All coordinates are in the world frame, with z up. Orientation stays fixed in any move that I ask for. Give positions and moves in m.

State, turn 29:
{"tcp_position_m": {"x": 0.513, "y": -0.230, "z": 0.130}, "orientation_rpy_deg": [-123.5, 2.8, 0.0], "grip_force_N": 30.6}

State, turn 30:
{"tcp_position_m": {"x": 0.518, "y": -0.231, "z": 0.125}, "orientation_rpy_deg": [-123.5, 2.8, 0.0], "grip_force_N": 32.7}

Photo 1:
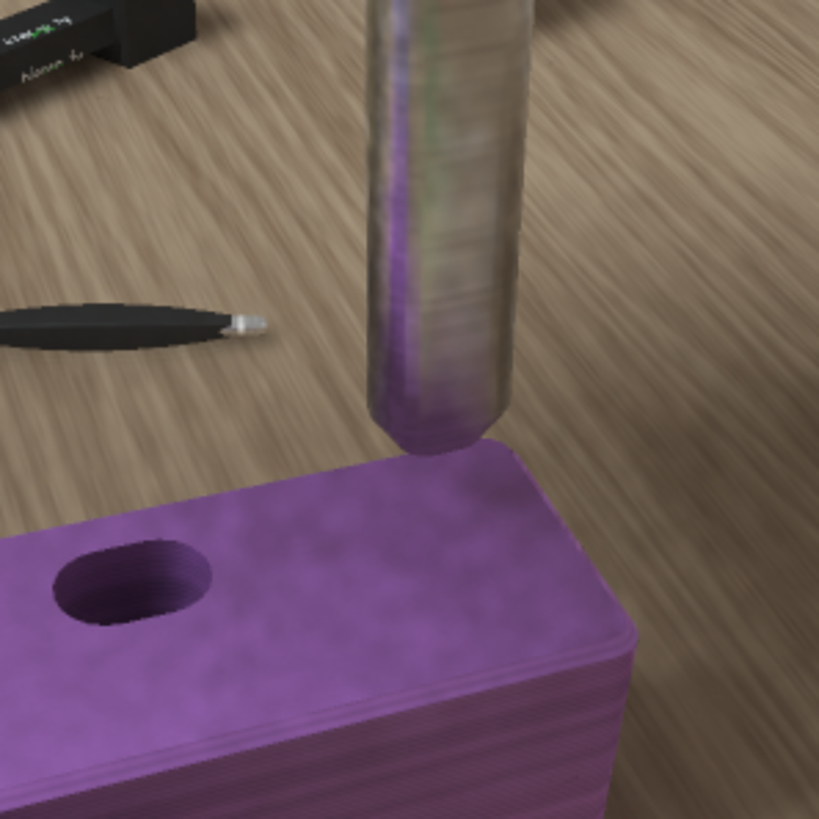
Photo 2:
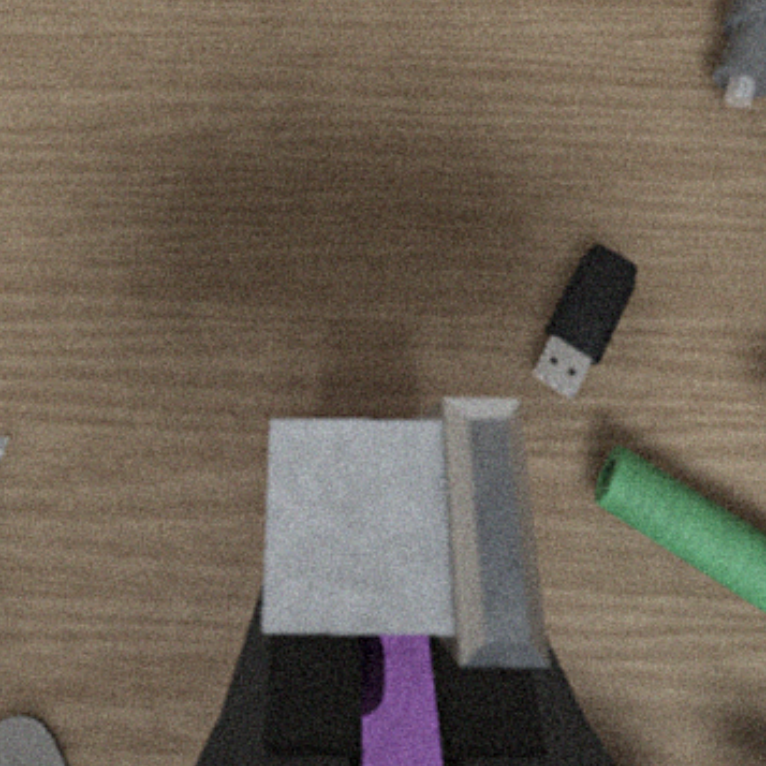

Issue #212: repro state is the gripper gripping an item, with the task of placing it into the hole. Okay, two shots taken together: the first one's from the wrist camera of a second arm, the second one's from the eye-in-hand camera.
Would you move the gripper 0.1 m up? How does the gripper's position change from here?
{"x": 0.000, "y": 0.000, "z": 0.100}
